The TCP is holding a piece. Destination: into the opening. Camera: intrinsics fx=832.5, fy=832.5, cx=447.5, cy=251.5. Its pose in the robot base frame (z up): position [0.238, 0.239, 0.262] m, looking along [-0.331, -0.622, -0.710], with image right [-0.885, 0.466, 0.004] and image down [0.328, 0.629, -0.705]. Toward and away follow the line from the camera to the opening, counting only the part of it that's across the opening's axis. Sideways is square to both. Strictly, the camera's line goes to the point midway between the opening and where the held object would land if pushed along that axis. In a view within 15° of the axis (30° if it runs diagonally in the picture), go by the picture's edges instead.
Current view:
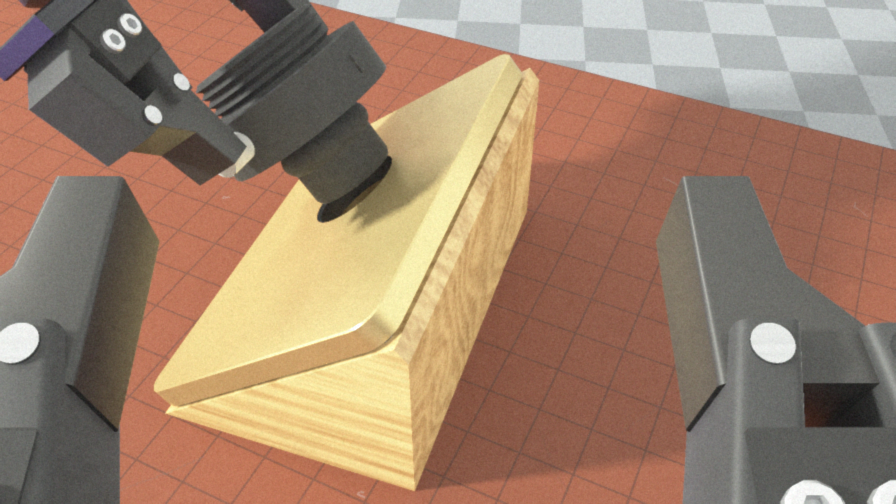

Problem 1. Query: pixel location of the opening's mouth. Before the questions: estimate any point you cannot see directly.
(354, 188)
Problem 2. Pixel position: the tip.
(354, 176)
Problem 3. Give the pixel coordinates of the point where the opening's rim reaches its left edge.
(319, 218)
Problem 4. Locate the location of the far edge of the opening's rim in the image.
(345, 178)
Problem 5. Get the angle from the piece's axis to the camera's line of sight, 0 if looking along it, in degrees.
78.2°
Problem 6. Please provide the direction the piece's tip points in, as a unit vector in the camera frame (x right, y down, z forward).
[0.57, 0.75, 0.34]
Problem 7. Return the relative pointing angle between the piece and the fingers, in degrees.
7.2°
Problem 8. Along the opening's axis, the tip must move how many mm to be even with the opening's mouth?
2.3 mm
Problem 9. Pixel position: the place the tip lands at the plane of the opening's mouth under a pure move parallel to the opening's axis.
(359, 182)
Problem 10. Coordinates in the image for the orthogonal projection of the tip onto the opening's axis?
(349, 183)
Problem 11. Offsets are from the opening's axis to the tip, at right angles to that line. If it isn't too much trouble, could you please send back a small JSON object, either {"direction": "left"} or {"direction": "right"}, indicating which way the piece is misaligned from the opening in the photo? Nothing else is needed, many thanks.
{"direction": "right"}
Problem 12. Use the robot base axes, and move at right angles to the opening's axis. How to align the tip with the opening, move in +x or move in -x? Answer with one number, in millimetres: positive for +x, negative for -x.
2.5
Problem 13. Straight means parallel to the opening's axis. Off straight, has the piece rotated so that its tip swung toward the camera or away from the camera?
Toward the camera
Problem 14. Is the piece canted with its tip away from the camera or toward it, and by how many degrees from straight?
Tip toward the camera, 4.3°
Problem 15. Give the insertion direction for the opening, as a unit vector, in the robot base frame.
[-0.44, 0.46, -0.78]
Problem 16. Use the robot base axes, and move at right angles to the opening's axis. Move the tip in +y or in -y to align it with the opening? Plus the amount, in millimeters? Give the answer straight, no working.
+y, 1.7 mm
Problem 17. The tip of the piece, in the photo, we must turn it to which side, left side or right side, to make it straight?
right
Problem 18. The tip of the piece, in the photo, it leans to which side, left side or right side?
left
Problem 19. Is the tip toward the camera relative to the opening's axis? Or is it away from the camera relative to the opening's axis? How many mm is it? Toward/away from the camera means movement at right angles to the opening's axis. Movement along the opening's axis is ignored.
Away, 1.6 mm
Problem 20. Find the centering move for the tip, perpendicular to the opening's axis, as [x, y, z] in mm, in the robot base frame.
[2.5, 1.7, -0.4]
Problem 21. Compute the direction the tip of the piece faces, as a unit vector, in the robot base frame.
[-0.37, 0.53, -0.76]
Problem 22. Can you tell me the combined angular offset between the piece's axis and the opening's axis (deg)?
5.3°
